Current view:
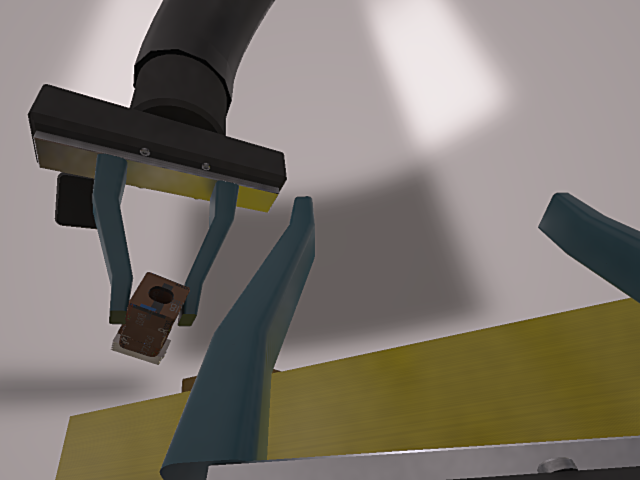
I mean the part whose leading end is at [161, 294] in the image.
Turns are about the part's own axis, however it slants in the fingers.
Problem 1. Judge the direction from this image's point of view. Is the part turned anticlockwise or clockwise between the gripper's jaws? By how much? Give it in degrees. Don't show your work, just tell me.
19° clockwise
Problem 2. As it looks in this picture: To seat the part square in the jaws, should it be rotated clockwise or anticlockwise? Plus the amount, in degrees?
19° anticlockwise
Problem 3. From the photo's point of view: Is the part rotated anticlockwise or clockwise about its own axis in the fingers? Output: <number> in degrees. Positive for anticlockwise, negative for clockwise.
-19
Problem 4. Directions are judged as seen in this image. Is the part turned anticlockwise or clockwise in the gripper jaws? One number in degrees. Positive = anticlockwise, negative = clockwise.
-19
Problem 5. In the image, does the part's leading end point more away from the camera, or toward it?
toward
